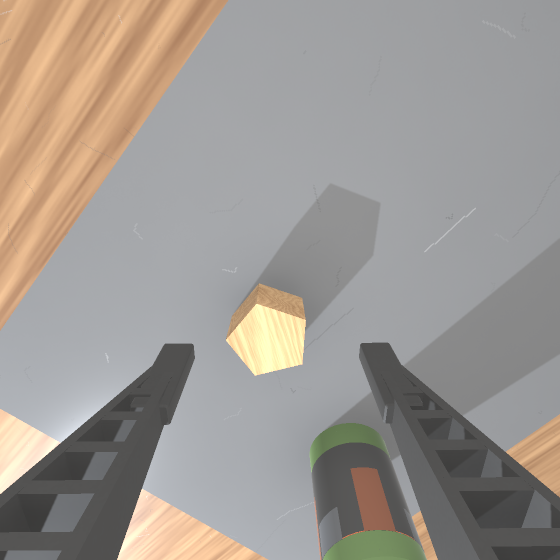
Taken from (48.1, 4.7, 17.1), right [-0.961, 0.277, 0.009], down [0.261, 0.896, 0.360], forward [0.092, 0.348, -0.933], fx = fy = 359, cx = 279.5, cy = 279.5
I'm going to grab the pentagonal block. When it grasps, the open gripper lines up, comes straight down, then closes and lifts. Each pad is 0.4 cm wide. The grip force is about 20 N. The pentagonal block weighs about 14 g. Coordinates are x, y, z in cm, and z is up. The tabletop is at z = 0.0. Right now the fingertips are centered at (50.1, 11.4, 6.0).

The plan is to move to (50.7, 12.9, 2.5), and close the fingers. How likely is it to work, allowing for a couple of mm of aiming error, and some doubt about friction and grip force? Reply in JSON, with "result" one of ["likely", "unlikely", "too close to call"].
{"result": "too close to call"}
